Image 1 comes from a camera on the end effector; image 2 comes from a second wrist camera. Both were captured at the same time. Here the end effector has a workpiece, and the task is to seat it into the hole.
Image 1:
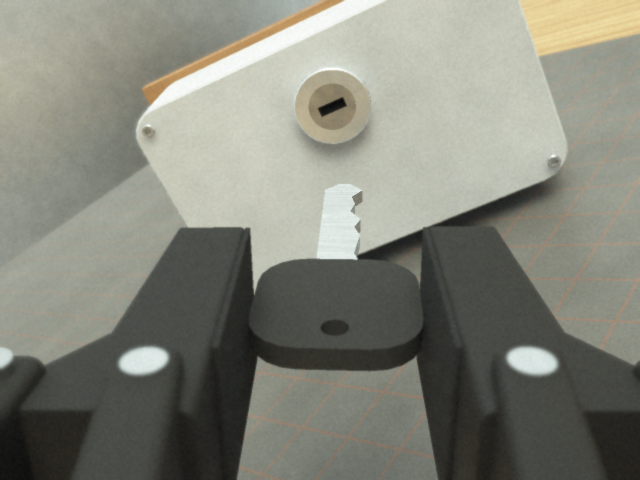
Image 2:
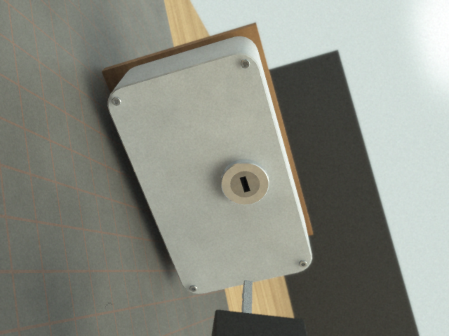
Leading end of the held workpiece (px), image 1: (344, 190)
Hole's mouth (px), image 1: (332, 107)
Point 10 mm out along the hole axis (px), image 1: (331, 116)
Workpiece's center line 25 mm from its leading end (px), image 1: (341, 246)
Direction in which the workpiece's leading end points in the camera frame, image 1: [0.06, -0.46, 0.89]
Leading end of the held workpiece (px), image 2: (247, 284)
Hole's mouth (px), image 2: (245, 184)
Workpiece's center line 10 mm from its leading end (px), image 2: (246, 302)
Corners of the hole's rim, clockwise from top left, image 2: (239, 177), (245, 176), (250, 190), (244, 192)
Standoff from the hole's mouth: 68 mm
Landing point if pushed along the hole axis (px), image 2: (245, 191)
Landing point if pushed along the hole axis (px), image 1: (344, 103)
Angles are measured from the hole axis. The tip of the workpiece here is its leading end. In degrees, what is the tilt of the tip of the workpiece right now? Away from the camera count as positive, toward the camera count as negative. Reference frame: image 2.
+1.9°
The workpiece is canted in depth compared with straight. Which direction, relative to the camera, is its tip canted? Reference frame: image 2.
Away from the camera
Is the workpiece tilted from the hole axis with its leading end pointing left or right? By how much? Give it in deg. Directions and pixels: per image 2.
1.7° right
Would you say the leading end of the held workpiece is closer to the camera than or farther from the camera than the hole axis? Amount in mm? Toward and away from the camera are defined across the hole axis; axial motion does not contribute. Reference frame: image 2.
4 mm farther
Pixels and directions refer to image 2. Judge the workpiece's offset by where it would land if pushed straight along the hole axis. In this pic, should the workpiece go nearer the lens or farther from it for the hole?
Nearer
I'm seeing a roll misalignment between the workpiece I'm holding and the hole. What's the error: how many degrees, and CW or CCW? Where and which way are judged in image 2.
24.2° CW
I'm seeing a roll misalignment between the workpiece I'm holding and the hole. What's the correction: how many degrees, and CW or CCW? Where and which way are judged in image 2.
24.2° CCW
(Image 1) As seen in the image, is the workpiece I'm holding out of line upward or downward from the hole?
upward
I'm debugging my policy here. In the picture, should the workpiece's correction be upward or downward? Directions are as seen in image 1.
Downward
